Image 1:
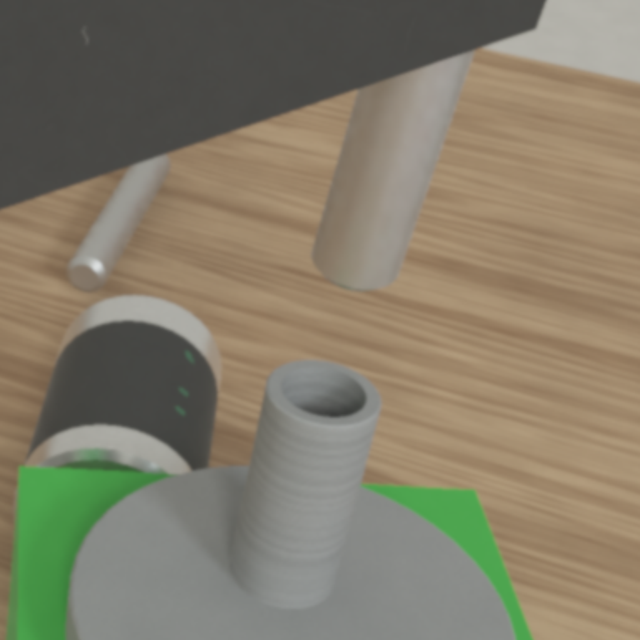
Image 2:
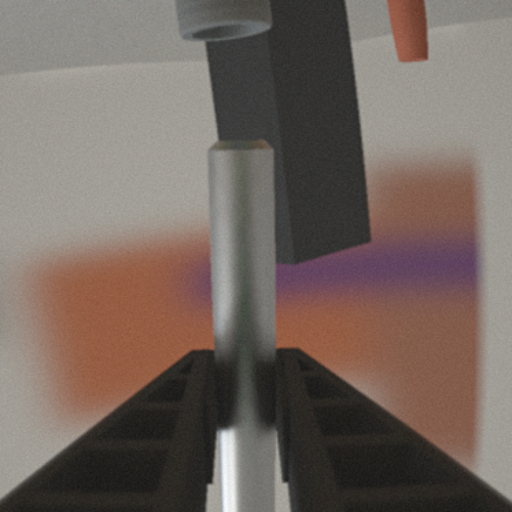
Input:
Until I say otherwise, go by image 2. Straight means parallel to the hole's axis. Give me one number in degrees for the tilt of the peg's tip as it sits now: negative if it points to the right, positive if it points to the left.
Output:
-6°
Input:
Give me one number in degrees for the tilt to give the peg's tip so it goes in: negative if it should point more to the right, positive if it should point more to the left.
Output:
+6°
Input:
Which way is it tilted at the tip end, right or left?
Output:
right
